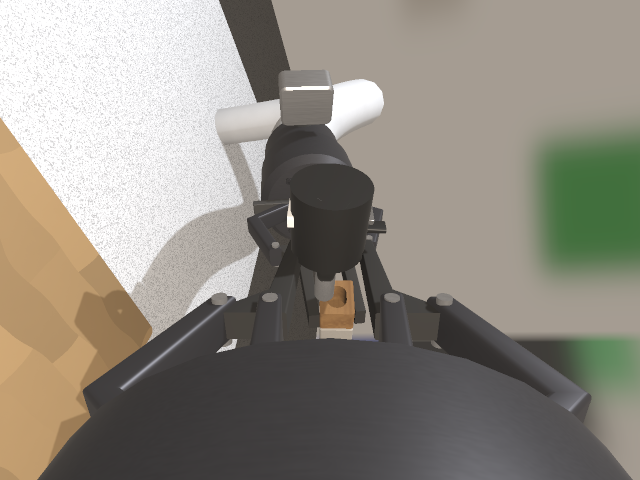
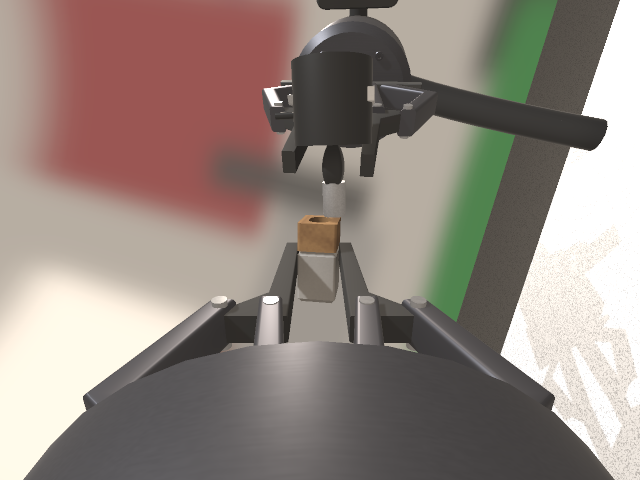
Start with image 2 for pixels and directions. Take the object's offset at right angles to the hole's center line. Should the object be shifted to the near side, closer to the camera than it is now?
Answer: No

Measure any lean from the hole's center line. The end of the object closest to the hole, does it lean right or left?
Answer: It leans right.

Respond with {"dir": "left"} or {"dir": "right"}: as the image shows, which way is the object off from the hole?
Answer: {"dir": "right"}

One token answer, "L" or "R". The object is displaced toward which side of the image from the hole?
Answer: R

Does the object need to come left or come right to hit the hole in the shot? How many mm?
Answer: Left, 6.0 mm

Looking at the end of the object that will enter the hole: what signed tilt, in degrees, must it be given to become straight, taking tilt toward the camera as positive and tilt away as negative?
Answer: 2.2°

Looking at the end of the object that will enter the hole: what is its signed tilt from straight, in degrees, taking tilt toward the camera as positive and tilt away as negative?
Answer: -2.2°

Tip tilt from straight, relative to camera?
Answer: 2.2° away from the camera.
